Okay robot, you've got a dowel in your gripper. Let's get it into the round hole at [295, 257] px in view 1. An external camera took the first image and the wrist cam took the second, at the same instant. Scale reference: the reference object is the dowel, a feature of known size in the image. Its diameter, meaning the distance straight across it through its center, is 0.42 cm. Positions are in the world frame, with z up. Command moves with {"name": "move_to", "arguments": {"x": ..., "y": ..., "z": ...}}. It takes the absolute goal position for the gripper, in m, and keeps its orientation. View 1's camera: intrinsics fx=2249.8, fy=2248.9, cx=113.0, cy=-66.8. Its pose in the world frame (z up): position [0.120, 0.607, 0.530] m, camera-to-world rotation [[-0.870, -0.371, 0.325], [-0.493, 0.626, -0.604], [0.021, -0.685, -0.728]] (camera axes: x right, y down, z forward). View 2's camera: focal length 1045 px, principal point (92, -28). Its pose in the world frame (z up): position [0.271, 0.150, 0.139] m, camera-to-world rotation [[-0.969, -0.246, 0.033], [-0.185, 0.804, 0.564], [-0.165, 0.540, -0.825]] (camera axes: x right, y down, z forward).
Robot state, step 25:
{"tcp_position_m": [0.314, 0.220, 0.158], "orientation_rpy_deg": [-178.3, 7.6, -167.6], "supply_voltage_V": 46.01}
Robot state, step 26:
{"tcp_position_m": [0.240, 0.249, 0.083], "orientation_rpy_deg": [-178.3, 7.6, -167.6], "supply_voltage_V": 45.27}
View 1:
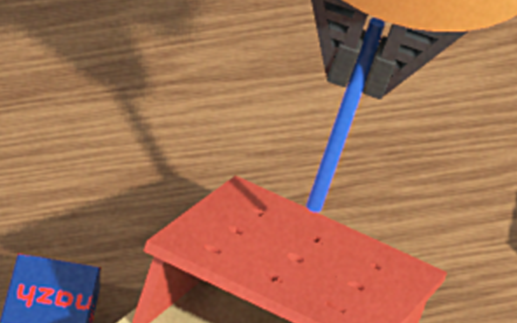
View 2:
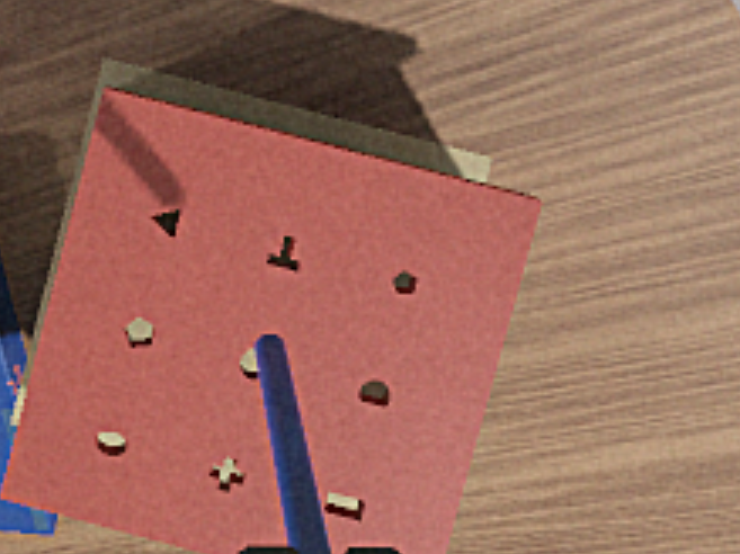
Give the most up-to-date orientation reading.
[-178.3, 7.6, -167.6]

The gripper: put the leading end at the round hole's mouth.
{"name": "move_to", "arguments": {"x": 0.238, "y": 0.262, "z": 0.076}}
